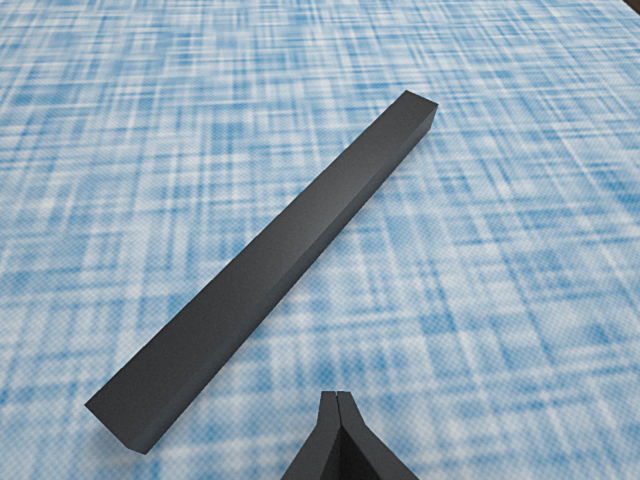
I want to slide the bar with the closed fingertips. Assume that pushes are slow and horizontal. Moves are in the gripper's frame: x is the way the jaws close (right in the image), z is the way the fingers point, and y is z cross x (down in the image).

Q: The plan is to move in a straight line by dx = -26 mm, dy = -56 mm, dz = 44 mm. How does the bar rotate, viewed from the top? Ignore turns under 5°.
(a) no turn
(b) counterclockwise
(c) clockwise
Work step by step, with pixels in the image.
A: The push goes from (335, 422) to (268, 234).
In the image, it goes mostly up.
The center of mass is at (309, 225).
The push's line passes left of the center of mass.
Pushing up, left of the center of mass, turns it clockwise.
Answer: c
